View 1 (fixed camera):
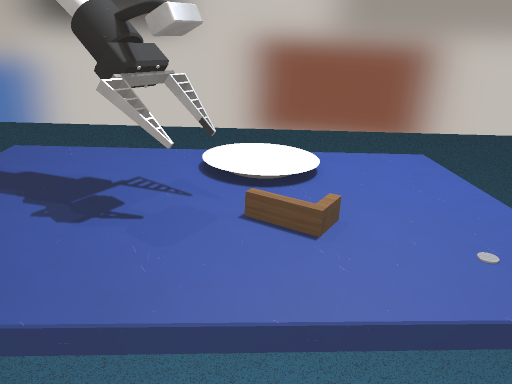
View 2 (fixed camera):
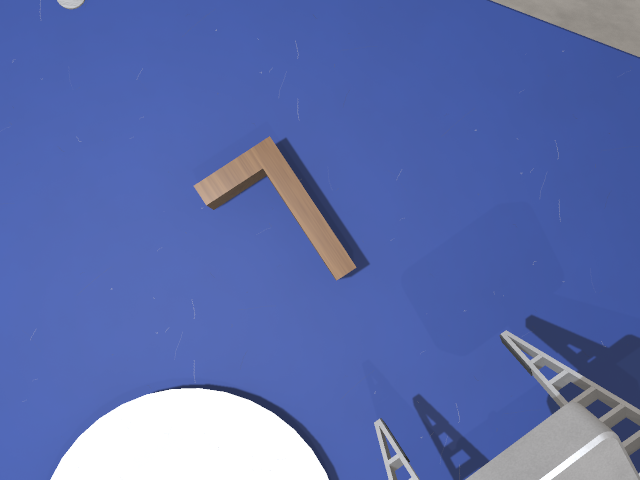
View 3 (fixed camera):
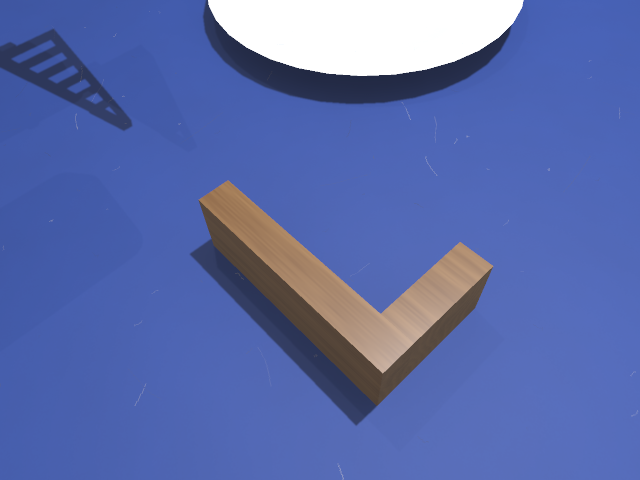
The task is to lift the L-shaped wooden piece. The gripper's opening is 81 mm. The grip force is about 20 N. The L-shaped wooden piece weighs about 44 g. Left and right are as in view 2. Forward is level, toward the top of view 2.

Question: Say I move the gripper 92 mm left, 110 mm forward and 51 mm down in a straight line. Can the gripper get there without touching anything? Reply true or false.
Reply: true
